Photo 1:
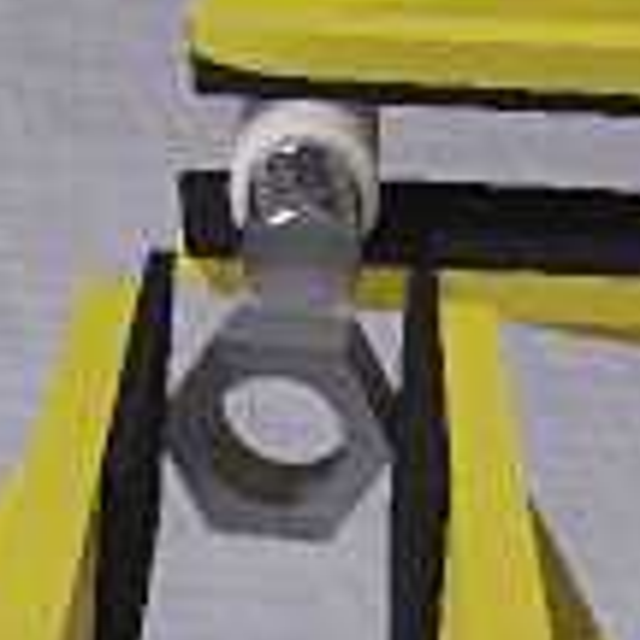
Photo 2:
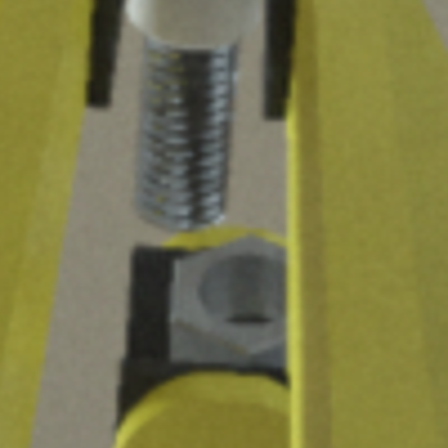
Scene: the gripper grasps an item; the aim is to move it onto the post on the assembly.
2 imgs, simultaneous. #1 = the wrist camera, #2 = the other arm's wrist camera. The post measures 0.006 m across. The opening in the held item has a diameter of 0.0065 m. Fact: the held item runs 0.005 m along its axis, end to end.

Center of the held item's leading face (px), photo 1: (291, 400)
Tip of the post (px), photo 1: (300, 269)
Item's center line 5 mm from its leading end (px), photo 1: (274, 442)
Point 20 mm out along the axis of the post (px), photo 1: (291, 409)
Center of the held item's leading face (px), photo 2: (249, 289)
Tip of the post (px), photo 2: (179, 207)
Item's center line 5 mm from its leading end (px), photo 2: (248, 349)
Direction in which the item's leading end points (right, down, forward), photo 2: [0.03, -0.90, -0.44]
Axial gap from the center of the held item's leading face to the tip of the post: 6 mm
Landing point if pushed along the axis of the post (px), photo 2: (256, 212)
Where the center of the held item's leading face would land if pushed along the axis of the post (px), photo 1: (293, 361)
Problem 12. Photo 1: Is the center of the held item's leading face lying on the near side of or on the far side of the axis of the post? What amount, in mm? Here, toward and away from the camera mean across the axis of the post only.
5 mm to the far side
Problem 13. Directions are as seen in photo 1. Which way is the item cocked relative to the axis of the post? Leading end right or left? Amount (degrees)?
7° right
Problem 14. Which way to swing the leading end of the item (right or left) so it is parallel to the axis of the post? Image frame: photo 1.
Left
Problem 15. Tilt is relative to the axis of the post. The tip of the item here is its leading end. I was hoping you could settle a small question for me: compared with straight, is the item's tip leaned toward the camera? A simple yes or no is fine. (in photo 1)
Yes
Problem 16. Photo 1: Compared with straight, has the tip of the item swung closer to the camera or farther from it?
closer
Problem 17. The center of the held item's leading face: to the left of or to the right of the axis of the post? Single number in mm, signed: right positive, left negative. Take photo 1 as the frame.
0
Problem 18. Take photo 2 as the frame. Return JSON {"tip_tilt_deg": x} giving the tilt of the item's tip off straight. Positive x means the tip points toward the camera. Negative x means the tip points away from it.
{"tip_tilt_deg": 7}
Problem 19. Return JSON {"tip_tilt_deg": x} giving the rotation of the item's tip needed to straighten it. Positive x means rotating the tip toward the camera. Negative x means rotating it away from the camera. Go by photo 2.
{"tip_tilt_deg": -7}
